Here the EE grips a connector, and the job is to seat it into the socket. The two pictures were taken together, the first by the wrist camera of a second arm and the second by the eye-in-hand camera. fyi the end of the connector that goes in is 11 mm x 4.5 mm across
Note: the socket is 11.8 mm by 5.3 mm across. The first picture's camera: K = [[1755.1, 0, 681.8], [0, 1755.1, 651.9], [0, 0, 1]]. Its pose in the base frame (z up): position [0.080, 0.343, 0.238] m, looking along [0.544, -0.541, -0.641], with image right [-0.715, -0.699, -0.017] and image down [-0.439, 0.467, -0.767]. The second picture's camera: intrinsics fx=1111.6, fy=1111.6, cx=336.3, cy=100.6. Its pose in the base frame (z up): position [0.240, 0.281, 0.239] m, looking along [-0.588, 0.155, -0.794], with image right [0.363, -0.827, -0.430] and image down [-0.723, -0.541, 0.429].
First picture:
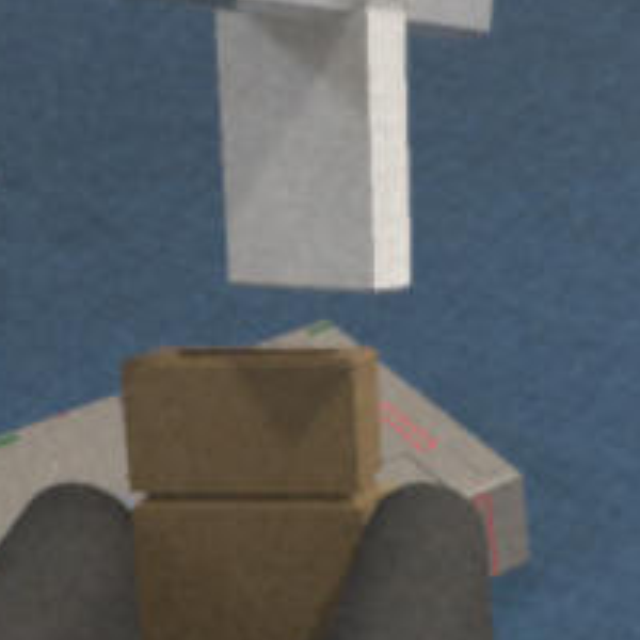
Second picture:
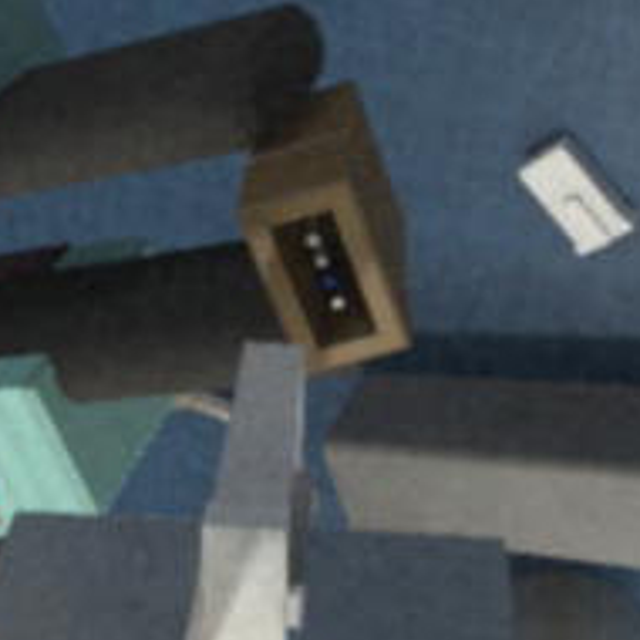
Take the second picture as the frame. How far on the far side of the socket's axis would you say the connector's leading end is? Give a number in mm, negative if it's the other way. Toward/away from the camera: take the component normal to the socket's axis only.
+8.2

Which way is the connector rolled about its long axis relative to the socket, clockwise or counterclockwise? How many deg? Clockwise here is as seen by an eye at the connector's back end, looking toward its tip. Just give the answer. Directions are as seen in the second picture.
Clockwise, 21°

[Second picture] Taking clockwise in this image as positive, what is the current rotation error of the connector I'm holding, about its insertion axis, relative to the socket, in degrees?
+21°

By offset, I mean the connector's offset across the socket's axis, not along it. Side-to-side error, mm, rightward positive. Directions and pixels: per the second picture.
-2.8 mm

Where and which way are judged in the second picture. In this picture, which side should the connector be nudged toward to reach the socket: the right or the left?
It should be nudged toward the right.
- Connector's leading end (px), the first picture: [320, 287]
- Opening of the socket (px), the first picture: [252, 352]
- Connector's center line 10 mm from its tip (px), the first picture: [314, 129]
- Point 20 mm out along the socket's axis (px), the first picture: [233, 51]
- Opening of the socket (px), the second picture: [324, 281]
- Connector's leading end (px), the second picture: [274, 401]
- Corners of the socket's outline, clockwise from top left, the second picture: [267, 227], [331, 208], [379, 334], [317, 351]
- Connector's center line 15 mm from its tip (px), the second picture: [253, 545]
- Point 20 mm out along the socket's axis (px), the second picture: [310, 444]
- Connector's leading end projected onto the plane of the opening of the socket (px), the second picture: [279, 365]
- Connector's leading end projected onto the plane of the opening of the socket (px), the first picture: [324, 361]

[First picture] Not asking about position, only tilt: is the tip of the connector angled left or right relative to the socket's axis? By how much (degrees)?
Left, 1°
